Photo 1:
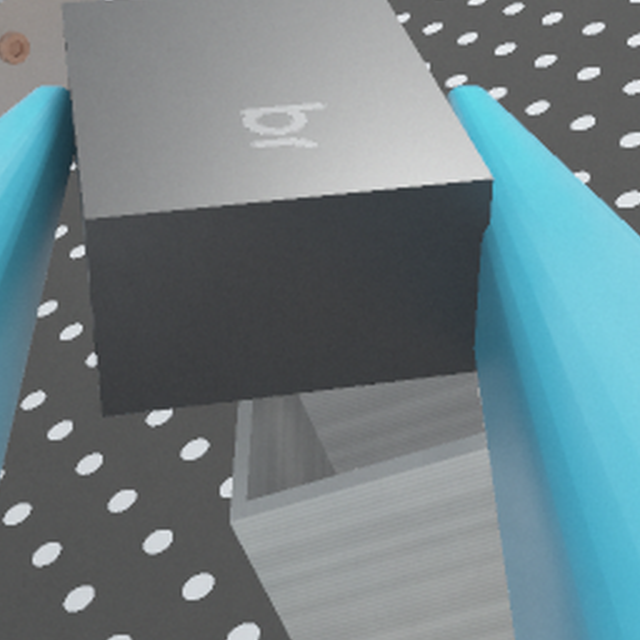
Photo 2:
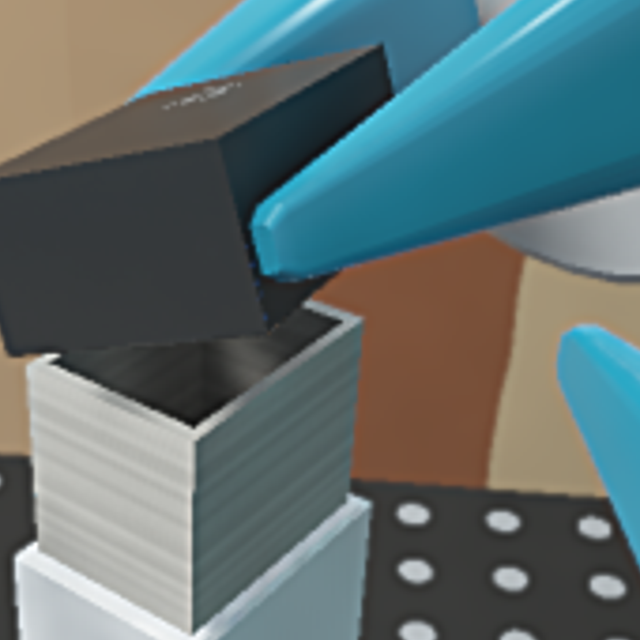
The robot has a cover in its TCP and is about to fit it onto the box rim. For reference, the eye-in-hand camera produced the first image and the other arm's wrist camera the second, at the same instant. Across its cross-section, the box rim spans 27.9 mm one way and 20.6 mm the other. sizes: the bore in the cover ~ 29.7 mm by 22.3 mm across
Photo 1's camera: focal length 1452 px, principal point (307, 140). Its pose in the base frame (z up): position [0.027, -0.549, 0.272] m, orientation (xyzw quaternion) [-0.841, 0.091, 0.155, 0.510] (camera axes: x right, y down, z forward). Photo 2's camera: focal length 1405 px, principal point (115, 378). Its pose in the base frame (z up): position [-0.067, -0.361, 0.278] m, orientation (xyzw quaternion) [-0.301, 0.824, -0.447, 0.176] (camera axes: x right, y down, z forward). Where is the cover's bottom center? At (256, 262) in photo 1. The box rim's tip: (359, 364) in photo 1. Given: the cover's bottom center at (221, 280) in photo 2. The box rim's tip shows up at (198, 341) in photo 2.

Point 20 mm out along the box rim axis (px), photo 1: (266, 154)
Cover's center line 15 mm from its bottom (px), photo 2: (179, 121)
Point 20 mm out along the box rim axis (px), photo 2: (201, 154)
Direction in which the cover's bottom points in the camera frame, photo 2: [0.27, 0.92, 0.29]
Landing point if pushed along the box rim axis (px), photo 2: (219, 371)
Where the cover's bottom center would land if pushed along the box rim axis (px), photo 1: (301, 358)

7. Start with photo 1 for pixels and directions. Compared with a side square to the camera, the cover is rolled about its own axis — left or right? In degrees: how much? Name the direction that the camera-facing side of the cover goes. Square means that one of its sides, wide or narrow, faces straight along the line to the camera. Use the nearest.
Right, 8°

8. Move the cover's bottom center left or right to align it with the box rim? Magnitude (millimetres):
Right, 4.1 mm

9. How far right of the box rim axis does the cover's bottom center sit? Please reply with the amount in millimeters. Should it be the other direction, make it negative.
-4.1

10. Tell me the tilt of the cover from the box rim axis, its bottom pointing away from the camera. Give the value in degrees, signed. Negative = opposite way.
7

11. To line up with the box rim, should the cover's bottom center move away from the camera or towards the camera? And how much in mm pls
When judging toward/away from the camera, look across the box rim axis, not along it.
Towards, 4.2 mm

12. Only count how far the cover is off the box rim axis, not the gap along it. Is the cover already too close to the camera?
No

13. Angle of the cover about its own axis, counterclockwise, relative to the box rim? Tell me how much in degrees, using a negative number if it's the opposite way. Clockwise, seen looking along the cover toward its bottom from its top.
11

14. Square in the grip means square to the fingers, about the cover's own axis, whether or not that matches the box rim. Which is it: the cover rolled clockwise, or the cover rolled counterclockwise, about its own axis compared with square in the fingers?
Counterclockwise
